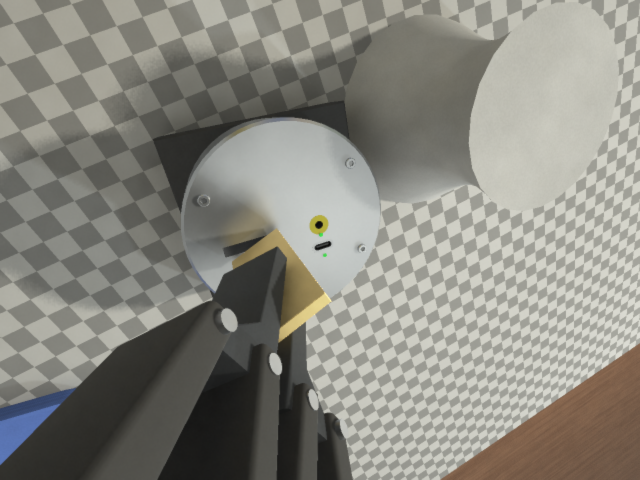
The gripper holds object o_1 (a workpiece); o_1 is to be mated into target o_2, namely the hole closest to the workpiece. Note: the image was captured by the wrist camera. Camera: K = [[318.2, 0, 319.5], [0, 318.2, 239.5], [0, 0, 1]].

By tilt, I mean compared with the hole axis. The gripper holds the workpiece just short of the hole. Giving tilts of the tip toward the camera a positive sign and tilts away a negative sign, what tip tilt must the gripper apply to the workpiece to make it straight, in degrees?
+3°

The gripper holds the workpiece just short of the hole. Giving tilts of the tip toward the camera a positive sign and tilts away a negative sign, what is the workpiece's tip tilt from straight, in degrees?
-3°

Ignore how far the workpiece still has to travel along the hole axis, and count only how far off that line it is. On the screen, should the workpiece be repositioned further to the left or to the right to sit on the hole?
It should be repositioned further to the left.

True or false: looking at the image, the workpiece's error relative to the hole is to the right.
True

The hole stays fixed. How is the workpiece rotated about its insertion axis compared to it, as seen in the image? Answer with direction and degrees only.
counterclockwise 22 degrees
